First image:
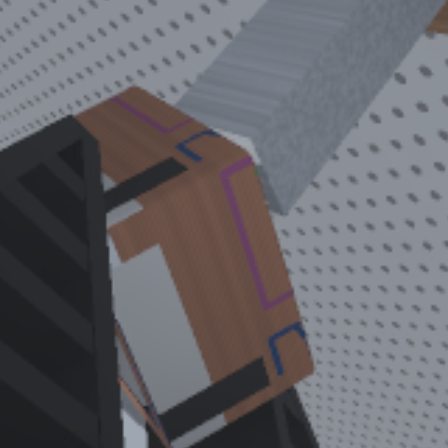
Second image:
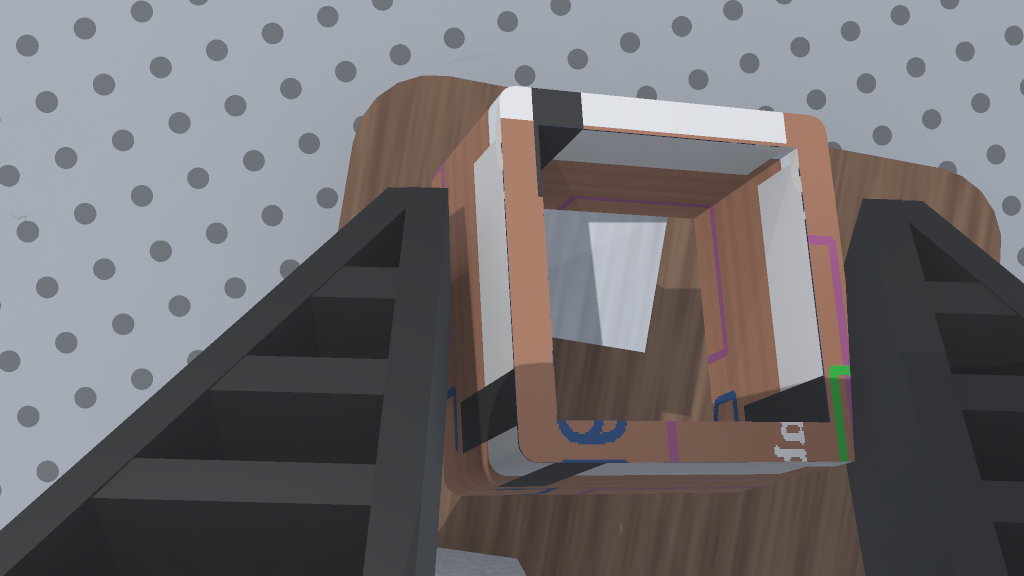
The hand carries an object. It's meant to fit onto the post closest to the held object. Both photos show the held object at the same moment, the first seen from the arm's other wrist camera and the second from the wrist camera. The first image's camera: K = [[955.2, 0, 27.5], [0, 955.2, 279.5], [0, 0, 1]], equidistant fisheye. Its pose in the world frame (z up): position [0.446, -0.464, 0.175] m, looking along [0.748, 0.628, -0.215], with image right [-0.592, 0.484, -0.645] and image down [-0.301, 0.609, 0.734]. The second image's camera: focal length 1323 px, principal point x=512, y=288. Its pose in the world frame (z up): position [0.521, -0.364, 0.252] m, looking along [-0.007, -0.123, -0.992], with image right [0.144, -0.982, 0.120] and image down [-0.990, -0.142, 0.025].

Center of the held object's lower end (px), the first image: x=224, y=222
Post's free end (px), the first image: x=225, y=165
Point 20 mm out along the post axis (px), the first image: x=127, y=283
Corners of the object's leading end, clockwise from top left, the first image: x=133, y=81, x=252, y=151, x=318, y=376, x=203, y=271
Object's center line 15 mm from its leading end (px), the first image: x=114, y=282
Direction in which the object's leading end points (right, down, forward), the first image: [0.88, -0.47, 0.07]
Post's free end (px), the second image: x=588, y=272
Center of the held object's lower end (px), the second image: x=591, y=332
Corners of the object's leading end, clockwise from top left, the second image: x=430, y=169, x=719, y=190, x=750, y=492, x=443, y=496
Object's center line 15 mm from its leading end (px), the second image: x=663, y=288
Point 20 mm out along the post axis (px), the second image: x=631, y=275
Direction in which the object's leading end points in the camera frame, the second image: [-0.34, 0.27, 0.90]
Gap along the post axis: 7.6 mm
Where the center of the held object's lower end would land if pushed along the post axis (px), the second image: x=577, y=327
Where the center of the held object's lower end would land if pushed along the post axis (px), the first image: x=260, y=177
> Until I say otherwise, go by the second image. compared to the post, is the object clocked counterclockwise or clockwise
counterclockwise
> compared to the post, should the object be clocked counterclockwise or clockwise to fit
clockwise
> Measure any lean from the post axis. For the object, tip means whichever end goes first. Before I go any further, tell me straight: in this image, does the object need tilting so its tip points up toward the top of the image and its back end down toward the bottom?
Yes
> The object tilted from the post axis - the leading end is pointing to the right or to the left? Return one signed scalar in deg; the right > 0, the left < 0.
-13
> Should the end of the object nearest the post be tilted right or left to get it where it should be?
right
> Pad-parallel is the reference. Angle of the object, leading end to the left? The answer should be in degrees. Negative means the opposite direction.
+20
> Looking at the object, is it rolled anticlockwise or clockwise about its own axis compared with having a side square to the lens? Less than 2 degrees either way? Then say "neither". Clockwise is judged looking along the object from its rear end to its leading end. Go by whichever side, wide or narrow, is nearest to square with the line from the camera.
Clockwise
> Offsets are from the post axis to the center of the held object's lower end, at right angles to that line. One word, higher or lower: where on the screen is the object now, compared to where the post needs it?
lower
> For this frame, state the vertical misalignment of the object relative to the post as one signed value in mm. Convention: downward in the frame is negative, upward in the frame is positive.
-5.5 mm
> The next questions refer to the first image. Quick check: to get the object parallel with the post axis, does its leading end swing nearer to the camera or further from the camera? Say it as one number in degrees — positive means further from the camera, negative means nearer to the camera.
+6
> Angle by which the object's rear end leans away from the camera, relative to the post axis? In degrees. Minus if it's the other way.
+6
